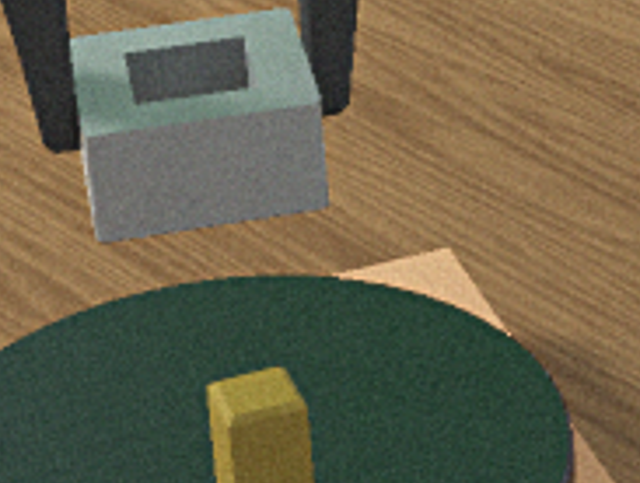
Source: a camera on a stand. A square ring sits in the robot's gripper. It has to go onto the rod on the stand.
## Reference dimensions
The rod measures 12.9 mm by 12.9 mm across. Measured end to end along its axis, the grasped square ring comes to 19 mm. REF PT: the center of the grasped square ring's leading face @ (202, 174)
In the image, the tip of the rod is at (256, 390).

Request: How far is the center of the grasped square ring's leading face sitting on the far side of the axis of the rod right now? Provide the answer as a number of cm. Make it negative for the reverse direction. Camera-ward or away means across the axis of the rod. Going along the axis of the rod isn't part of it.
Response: 2.24

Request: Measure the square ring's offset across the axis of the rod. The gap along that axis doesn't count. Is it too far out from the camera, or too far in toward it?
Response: Too far out from the camera, 22.4 mm.

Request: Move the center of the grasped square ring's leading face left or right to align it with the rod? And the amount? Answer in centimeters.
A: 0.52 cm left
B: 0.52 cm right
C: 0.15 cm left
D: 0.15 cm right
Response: B

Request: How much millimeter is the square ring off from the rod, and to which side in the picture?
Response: 5.2 mm to the left

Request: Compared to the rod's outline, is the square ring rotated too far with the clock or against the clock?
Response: with

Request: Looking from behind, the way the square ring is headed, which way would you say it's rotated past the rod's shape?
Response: Clockwise.

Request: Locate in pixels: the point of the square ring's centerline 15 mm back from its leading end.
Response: (193, 91)

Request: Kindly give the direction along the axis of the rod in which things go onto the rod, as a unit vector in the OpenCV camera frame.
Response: [0.01, 0.91, 0.42]

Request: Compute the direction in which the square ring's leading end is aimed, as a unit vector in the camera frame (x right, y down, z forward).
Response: [0.03, 0.92, 0.39]

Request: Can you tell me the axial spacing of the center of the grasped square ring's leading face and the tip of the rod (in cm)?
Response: 2.78 cm

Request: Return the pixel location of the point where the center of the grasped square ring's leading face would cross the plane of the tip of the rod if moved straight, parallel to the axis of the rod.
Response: (216, 319)

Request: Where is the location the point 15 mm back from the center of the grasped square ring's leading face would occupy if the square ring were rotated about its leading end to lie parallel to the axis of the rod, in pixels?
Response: (194, 93)

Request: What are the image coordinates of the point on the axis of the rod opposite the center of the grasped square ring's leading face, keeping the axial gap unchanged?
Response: (242, 241)
